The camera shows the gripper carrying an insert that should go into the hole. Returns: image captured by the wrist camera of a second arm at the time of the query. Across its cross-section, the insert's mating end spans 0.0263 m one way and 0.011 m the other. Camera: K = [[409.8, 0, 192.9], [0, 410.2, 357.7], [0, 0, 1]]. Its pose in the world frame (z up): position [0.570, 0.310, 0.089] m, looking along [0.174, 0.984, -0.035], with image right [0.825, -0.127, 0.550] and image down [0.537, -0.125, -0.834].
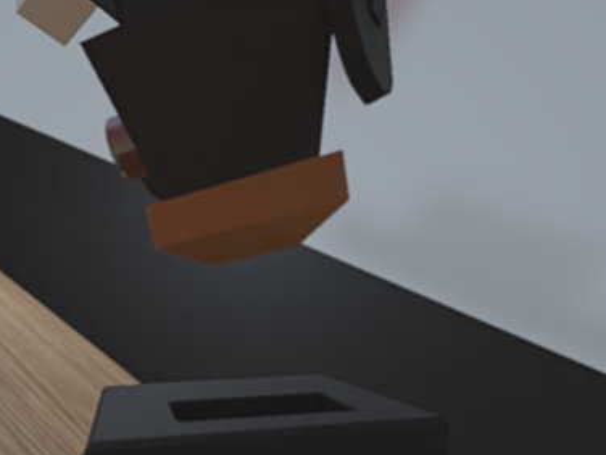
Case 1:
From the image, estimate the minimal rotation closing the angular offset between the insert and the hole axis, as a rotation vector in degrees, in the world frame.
[-3, 12, -2]

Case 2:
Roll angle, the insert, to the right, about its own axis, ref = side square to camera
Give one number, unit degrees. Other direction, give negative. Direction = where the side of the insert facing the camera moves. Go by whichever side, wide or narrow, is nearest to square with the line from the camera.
-6

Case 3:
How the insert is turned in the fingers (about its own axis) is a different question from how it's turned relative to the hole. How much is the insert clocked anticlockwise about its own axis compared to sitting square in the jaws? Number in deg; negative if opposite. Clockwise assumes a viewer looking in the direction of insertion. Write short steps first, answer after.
Across its leading end, its midline runs from [215, 265] to [298, 245]
Square in the fingers, that would run from [222, 263] to [294, 246]
So it's rolled about 24° anticlockwise
So: 24

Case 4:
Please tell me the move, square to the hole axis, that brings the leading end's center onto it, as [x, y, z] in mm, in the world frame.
[0.9, 2.2, 0.6]

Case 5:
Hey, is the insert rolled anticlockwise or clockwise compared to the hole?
Clockwise

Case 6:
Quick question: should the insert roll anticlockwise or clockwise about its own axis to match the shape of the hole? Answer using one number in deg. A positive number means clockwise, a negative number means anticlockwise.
-25

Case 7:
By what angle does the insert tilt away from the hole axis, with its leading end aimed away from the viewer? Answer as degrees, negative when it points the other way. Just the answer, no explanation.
7

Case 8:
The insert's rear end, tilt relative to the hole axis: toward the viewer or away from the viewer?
Toward

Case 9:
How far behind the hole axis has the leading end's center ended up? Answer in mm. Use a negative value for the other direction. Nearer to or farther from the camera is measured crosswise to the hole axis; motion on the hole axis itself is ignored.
-2.5

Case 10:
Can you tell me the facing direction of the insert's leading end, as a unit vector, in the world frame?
[0.73, 0.06, -0.68]

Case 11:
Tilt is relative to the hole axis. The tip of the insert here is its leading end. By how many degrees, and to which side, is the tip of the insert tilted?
11° to the right

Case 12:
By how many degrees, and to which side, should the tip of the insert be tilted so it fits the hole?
11° to the left
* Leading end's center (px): [255, 255]
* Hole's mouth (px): [259, 405]
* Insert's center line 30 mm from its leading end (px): [212, 25]
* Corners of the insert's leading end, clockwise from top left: [212, 266], [218, 264], [298, 245], [298, 246]
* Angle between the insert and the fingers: 23°
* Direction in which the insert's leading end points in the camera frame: [0.22, 0.95, 0.21]
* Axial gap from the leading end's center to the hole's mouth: 22.9 mm
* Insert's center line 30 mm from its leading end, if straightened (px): [255, 31]
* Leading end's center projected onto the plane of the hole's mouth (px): [256, 409]
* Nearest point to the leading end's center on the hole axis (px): [258, 257]
